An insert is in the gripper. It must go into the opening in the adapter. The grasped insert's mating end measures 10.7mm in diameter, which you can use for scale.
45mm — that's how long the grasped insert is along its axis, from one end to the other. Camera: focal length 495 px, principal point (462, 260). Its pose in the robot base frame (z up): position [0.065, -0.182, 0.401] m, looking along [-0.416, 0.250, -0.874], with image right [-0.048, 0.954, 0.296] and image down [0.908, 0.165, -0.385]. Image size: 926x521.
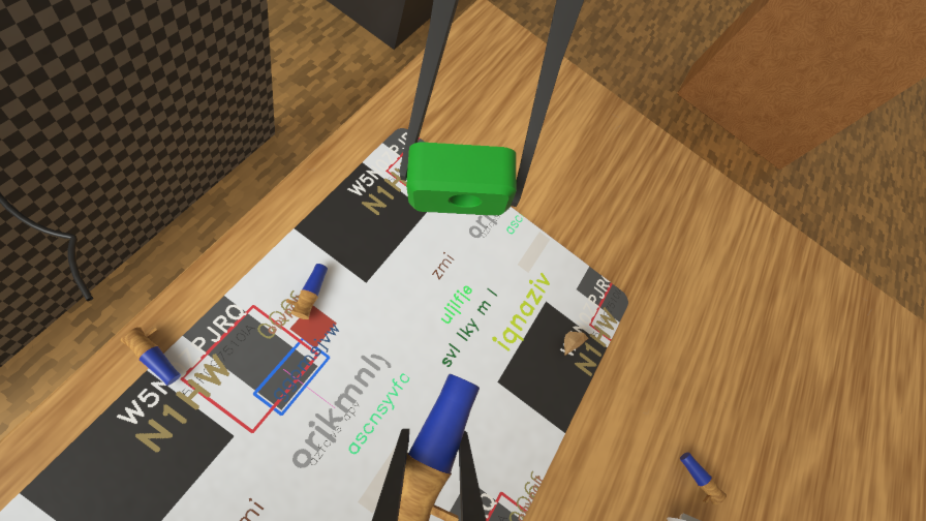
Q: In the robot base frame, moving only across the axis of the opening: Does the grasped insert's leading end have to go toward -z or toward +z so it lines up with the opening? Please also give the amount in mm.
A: 0.6 mm -z
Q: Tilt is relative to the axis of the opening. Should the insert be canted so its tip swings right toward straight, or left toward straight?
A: Left
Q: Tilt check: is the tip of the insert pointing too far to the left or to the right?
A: right
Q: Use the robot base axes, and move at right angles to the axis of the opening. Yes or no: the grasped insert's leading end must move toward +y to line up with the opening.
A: No
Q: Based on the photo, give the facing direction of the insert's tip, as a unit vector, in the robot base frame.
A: [-0.93, 0.30, 0.22]
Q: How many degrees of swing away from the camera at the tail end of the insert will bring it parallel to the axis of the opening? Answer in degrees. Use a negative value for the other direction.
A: 2
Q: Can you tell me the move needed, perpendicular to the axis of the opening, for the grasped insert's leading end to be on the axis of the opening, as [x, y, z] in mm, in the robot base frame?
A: [0.0, -2.0, -0.6]
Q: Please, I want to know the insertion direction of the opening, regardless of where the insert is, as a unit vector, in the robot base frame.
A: [-0.99, -0.06, 0.15]
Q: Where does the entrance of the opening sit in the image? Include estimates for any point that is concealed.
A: (465, 201)
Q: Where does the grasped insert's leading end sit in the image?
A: (464, 380)
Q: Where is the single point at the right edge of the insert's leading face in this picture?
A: (479, 387)
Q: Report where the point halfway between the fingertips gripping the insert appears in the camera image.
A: (434, 435)
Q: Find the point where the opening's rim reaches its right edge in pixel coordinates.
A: (480, 201)
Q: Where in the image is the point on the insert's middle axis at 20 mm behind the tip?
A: (437, 443)
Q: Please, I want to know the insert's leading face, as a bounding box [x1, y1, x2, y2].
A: [449, 373, 479, 387]
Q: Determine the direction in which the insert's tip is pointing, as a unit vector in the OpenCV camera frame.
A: [0.40, -0.88, 0.27]
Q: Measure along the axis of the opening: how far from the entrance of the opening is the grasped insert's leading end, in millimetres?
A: 59.6 mm
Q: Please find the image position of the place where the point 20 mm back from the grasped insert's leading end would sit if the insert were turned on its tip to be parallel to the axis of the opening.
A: (461, 448)
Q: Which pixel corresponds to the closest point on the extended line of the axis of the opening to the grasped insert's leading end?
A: (457, 380)
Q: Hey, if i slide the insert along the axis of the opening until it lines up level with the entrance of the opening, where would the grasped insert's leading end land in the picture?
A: (471, 201)
